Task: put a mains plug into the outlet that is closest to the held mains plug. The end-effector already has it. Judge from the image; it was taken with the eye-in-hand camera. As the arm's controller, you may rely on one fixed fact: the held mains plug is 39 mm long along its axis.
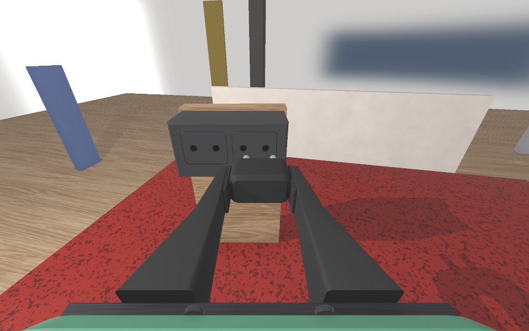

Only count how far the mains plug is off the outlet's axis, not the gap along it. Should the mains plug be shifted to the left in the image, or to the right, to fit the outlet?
It should be shifted to the left.
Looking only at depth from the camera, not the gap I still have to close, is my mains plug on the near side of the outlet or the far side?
It's on the near side.
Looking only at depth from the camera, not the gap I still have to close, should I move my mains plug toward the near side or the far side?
Toward the far side.
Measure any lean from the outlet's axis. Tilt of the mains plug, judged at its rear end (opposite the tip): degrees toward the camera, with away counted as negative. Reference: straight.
-3°
